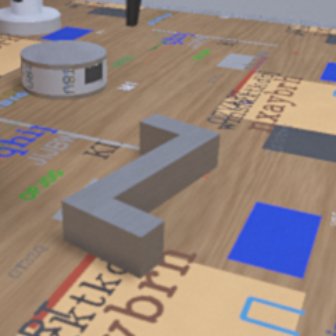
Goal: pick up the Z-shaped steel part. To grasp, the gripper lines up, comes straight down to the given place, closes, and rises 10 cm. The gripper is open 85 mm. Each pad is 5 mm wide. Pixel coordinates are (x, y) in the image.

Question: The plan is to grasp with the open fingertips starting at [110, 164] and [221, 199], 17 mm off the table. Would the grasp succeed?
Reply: Yes.
